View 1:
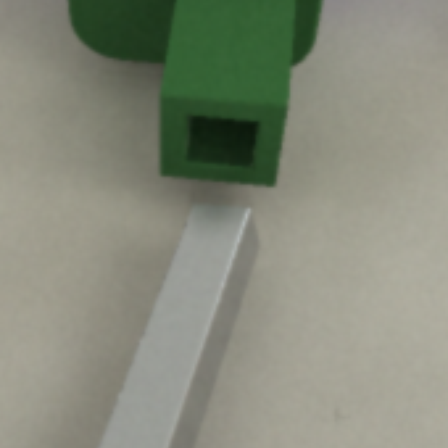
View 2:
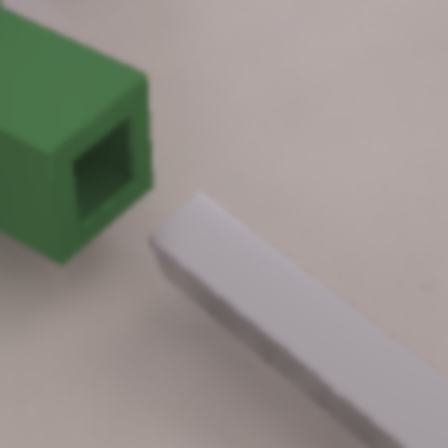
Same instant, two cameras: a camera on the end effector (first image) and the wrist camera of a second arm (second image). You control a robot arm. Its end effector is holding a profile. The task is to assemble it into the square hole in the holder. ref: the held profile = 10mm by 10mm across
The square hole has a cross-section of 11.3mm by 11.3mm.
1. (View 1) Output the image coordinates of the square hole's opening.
[220, 144]
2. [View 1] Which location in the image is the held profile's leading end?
[226, 225]
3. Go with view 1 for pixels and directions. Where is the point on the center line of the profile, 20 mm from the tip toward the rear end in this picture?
[190, 325]
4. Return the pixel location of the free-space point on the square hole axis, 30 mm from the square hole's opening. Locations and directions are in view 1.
[202, 297]
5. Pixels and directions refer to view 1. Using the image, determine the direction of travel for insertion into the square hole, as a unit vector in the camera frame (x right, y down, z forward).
[0.13, -0.82, 0.56]
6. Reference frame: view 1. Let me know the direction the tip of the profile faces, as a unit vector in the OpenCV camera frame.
[0.31, -0.78, 0.54]
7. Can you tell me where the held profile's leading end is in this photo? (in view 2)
[182, 235]
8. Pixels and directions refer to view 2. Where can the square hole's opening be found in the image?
[106, 172]
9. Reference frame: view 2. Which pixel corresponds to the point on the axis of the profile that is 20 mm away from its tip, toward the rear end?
[284, 315]
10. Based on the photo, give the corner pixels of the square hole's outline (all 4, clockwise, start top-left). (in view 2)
[74, 162], [130, 117], [135, 181], [81, 226]
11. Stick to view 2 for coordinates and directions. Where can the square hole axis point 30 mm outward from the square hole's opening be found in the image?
[287, 266]
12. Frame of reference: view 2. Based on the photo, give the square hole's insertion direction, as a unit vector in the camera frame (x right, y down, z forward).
[-0.73, -0.45, 0.50]
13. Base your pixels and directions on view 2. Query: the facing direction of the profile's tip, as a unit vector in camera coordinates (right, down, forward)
[-0.59, -0.56, 0.58]
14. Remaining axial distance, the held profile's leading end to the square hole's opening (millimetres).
11.1 mm
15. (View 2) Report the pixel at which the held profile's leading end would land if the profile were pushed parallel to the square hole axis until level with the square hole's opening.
[120, 202]
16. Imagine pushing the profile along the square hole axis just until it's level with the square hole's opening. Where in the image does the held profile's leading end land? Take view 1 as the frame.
[232, 173]
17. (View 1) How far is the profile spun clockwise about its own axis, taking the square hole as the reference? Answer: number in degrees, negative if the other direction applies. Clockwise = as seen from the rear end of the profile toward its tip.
-15
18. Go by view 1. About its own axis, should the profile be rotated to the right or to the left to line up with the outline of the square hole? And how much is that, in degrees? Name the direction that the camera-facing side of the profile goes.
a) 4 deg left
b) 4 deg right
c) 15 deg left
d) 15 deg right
d
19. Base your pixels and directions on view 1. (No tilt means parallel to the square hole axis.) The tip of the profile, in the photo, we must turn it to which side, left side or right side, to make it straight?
left
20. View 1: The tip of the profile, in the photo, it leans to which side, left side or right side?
right
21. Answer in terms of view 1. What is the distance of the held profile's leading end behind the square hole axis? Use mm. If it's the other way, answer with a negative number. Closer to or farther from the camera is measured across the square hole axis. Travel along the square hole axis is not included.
7.2
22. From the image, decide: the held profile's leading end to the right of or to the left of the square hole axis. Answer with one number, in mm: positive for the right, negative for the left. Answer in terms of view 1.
2.6
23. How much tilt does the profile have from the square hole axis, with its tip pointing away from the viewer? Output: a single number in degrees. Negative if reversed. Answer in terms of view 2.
7
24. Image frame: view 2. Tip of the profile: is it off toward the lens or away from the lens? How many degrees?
Away from the lens, 7°
